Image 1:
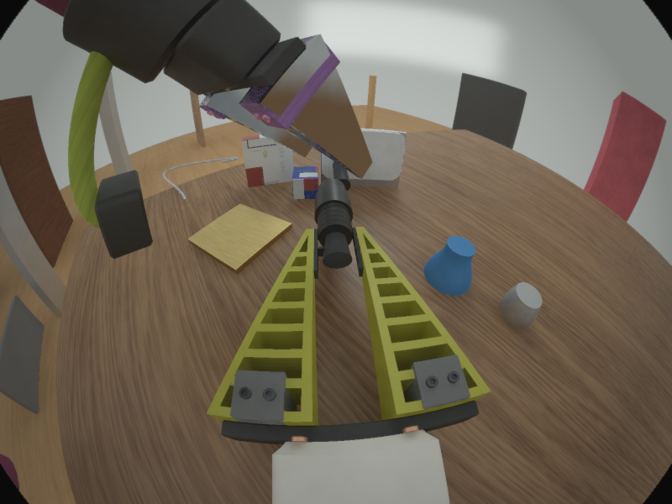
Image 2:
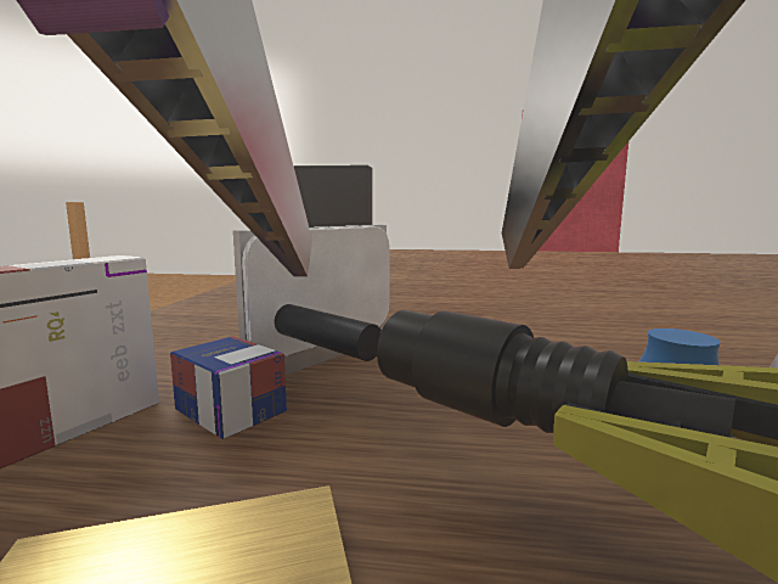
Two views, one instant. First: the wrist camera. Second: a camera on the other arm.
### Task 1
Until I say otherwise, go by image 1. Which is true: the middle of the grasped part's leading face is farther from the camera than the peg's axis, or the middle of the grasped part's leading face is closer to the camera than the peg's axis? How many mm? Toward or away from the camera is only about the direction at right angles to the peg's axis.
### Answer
closer, 8.7 mm
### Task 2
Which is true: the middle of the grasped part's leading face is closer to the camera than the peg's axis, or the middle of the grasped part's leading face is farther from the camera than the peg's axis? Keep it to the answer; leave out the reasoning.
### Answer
closer
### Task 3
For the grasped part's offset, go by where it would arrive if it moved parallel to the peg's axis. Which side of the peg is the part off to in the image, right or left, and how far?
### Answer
Left, 9.9 mm
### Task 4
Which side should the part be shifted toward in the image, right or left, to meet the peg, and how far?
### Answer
Right, 9.9 mm
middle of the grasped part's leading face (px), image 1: (331, 190)
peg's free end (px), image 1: (342, 185)
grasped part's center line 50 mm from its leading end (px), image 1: (334, 227)
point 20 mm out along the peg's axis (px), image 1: (344, 196)
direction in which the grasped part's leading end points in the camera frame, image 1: [-0.05, -0.66, 0.74]
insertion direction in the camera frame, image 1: [-0.06, -0.67, 0.74]
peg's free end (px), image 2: (370, 342)
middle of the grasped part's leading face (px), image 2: (399, 344)
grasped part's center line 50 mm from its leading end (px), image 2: (566, 389)
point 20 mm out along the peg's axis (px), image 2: (414, 354)
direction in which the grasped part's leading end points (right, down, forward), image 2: [-0.75, -0.11, 0.65]
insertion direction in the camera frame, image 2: [-0.76, -0.11, 0.64]
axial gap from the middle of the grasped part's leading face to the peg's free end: 22.8 mm
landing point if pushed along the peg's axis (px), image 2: (348, 330)
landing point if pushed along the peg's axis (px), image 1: (330, 178)
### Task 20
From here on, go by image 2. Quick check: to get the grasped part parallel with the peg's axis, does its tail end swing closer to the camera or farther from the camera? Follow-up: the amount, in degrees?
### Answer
0°
